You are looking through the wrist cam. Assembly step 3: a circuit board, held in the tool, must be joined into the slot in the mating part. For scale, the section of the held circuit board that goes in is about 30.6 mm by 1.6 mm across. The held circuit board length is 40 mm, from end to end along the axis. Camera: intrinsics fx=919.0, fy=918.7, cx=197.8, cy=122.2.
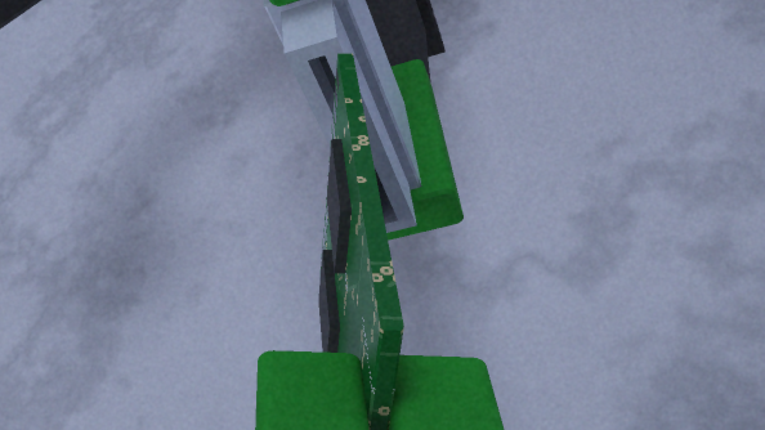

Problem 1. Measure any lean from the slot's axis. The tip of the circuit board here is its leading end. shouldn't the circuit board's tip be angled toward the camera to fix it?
yes

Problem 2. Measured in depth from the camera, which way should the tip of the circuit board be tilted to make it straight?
Toward the camera

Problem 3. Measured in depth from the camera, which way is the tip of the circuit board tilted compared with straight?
Away from the camera

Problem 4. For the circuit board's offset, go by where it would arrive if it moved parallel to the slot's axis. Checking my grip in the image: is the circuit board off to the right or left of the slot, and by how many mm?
Left, 3 mm

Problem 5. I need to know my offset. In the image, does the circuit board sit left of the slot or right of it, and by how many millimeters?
Left of it, 3 mm

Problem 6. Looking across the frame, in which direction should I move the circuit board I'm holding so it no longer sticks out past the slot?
To the right.

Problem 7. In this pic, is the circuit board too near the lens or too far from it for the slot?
Too near

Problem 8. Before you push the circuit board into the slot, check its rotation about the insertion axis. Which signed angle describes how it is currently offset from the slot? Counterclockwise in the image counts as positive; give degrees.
-22.4°

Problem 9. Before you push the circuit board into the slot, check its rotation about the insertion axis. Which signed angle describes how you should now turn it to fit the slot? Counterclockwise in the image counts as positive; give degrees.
+22.4°
